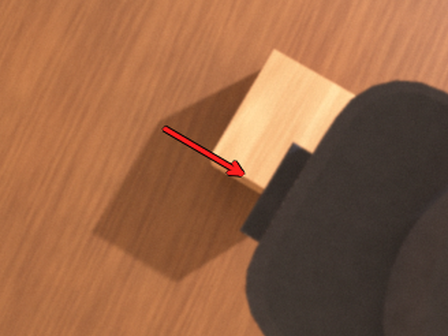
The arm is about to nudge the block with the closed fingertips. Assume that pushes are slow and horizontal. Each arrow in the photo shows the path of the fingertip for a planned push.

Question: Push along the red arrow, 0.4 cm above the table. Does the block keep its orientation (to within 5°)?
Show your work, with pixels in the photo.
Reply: The push goes from [165, 128] to [241, 173].
In the photo, it goes mostly right.
The center of mass is at [282, 131].
The push's line passes below the center of mass.
Pushing right, below the center of mass, turns it counterclockwise.
Answer: No
